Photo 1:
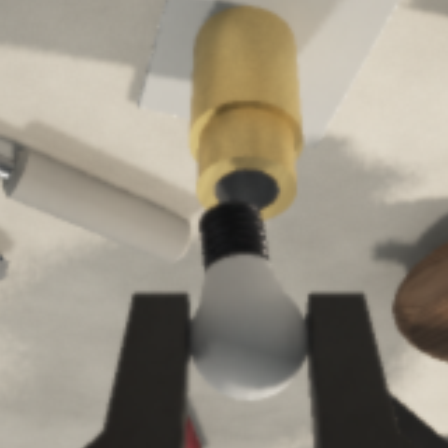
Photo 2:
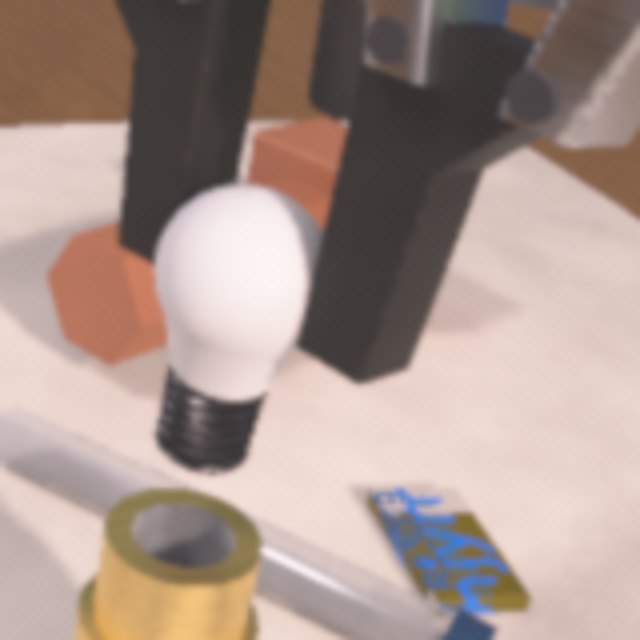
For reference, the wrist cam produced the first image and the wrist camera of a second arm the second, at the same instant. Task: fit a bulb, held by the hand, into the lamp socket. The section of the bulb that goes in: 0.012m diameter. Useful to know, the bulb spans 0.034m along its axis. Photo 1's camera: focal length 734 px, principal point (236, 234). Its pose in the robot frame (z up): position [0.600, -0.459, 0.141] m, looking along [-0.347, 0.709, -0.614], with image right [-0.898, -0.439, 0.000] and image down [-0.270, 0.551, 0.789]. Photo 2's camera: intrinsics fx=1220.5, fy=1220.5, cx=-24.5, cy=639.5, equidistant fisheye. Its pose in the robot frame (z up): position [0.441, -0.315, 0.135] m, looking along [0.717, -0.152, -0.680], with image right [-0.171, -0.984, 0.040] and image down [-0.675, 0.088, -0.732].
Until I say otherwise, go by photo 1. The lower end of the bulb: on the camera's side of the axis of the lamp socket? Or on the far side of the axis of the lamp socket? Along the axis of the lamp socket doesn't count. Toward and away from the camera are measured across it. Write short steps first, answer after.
Photo 1: leading end at (230, 218), lamp socket at (246, 191)
Photo 2: leading end at (200, 444), lamp socket at (184, 534)
Let g be the gap along the axis, d the offset away from photo 1's camera, and s the offset to the right in photo 1
s ≈ -3.2 mm
In photo 1 it looks 5.0 mm out along the axis: 0.75 g + 0.66 d + 0.01 s = 5.0
In photo 2 it looks 11.1 mm out along the axis: 0.8 g - 0.46 d - 0.38 s = 11.1
Solving: g = 10.1 mm, d = -3.9 mm
Answer: Camera's side
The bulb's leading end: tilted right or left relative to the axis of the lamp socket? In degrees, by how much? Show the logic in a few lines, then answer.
Leading end at (230, 218)
30 mm back along its center line: (253, 368)
If it were straight, that would be at (229, 366)
The difference has a component of 23.8 px right
At about 6.29 px/mm, that's 23.8 / 6.29 = 3.8 mm
Its rear end leans asin(3.8 / 30) = 7° that way, so its leading end points left
Answer: Left, 7 deg
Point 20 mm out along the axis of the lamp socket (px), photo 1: (247, 275)
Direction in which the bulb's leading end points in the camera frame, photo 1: [-0.13, -0.81, 0.57]
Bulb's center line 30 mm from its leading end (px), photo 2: (255, 233)
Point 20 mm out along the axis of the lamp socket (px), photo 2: (209, 394)
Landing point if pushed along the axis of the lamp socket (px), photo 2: (188, 511)
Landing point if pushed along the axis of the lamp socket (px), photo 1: (230, 178)
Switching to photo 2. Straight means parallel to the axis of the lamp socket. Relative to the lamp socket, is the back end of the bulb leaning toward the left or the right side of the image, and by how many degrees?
Toward the right side, 4 degrees
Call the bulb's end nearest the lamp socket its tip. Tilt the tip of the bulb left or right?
Right
